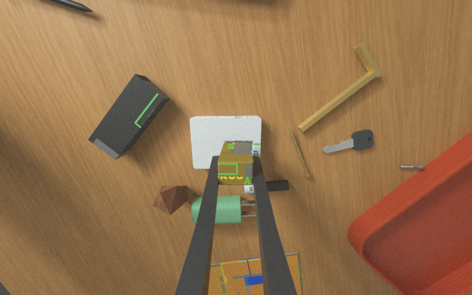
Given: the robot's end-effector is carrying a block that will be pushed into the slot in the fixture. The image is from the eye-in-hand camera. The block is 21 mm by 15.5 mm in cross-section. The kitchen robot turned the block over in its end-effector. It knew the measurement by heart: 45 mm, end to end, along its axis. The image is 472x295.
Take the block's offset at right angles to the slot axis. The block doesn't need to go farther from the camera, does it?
Yes, it does.

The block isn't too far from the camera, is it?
No, it isn't.

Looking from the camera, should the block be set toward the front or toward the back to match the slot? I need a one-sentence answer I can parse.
It should be set toward the back.

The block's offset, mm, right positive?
-2.4 mm

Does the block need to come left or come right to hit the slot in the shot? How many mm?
Right, 2.4 mm

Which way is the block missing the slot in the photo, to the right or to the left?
It's missing it to the left.
